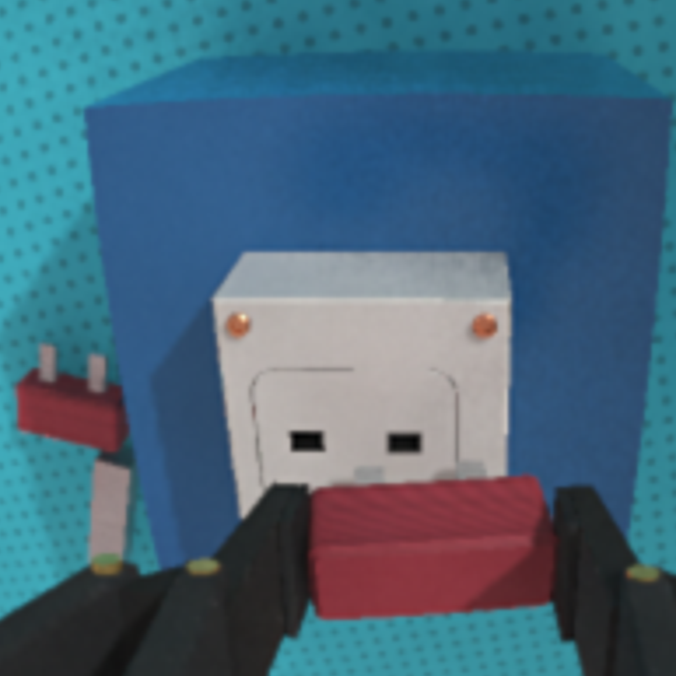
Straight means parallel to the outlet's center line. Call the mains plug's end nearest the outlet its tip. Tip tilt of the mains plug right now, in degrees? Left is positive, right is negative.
+7°
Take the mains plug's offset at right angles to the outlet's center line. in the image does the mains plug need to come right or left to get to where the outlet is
left
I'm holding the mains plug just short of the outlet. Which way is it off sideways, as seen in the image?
Right.
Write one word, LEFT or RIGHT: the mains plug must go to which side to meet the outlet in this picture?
LEFT
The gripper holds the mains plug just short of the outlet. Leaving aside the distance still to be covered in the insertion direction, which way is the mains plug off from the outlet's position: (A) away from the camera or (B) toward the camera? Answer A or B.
A
